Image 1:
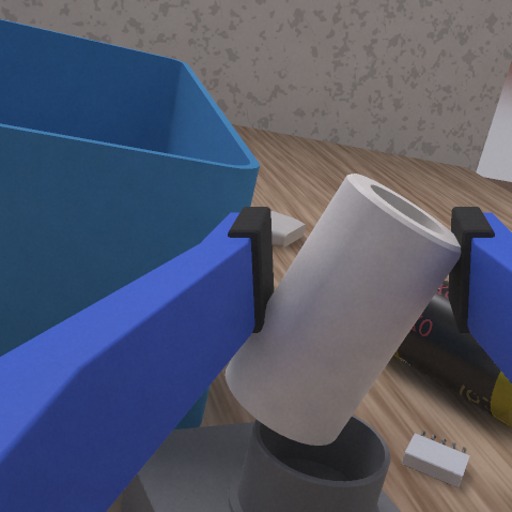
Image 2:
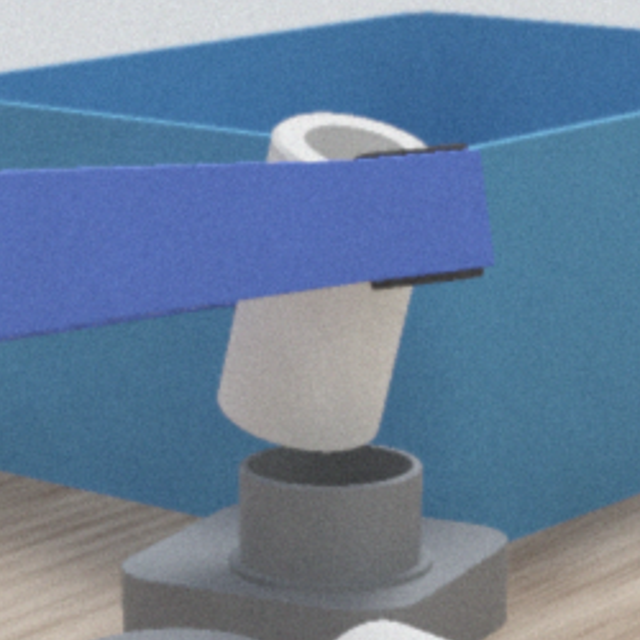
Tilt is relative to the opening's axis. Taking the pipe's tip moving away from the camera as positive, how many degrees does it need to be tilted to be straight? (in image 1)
4°

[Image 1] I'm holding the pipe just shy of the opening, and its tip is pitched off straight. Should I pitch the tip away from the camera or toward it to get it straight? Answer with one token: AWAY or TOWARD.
AWAY

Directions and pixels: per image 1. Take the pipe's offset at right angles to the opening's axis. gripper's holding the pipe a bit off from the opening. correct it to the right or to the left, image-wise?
to the right

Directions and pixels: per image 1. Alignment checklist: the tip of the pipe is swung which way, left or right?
left

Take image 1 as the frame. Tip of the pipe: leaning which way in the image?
Left

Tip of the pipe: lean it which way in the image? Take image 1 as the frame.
Right
